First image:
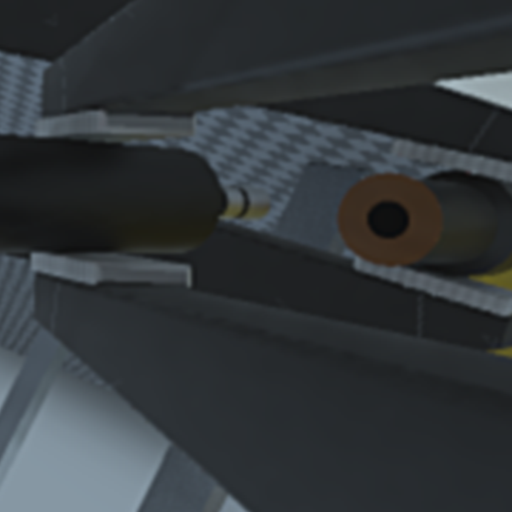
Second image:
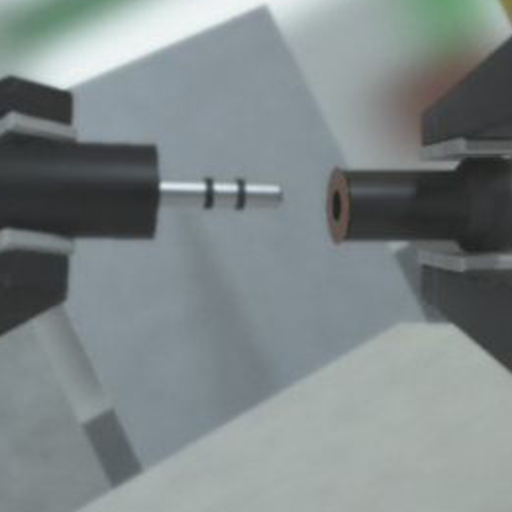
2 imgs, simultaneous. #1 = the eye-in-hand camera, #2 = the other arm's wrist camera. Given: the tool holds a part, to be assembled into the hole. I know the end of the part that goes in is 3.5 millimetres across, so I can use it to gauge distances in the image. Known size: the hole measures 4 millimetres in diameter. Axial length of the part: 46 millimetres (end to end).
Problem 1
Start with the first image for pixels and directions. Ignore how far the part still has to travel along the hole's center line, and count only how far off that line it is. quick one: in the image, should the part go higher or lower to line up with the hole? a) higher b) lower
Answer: b

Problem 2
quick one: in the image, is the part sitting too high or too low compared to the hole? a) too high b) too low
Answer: a

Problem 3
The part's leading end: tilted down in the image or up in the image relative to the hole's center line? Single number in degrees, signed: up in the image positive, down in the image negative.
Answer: 1

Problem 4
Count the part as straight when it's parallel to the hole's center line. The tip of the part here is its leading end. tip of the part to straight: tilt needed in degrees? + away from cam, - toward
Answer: +4°

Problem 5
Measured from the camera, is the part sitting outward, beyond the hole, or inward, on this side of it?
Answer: Outward

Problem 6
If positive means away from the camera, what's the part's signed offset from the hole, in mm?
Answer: +8.7 mm
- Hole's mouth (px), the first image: [388, 219]
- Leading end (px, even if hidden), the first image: [257, 203]
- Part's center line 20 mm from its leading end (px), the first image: [132, 198]
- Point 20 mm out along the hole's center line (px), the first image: [290, 214]
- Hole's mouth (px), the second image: [337, 205]
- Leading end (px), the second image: [279, 195]
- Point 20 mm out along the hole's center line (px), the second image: [175, 206]
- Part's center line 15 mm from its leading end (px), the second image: [144, 192]
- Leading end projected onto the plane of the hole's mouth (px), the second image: [359, 195]
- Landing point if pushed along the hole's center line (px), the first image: [300, 206]
